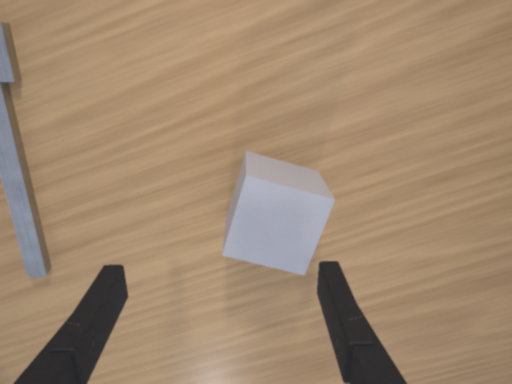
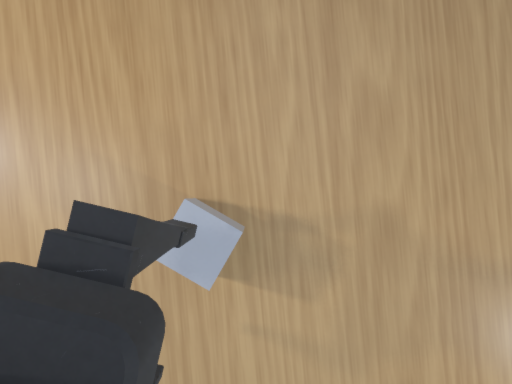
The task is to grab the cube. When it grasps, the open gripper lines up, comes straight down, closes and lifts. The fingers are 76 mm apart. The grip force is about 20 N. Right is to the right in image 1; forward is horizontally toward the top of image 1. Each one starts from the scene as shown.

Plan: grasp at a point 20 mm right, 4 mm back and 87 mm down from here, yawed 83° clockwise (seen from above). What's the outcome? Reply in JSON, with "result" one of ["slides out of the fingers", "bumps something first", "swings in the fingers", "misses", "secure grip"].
{"result": "secure grip"}

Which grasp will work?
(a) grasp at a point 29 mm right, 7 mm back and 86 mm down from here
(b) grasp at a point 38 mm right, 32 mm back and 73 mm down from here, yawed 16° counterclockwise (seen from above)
(a)

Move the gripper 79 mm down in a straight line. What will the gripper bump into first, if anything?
The cube

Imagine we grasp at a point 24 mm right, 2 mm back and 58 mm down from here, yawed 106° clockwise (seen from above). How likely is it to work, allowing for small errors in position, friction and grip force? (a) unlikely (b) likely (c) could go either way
b

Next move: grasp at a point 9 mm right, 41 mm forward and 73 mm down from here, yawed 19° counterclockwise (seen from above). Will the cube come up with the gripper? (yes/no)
no

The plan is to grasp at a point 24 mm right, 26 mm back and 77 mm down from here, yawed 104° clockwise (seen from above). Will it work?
No.

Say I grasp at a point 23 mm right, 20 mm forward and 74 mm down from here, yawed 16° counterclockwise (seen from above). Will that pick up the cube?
No.

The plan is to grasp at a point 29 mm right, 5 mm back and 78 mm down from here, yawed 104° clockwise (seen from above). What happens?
It's held firmly, and lifts cleanly.

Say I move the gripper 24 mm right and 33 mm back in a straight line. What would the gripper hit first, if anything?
Nothing

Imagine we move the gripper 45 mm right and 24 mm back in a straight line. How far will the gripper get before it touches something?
All the way

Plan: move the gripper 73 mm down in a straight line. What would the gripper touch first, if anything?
The cube

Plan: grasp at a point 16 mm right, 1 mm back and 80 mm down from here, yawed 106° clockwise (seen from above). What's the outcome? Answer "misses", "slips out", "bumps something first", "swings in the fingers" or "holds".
holds

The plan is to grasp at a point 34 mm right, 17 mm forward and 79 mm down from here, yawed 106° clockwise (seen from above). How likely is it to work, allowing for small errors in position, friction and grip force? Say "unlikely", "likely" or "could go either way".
unlikely

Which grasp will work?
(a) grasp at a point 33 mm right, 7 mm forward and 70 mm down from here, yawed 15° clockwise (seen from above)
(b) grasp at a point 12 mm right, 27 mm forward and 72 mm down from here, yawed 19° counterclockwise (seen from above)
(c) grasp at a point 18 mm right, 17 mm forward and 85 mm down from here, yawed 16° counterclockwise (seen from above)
(a)
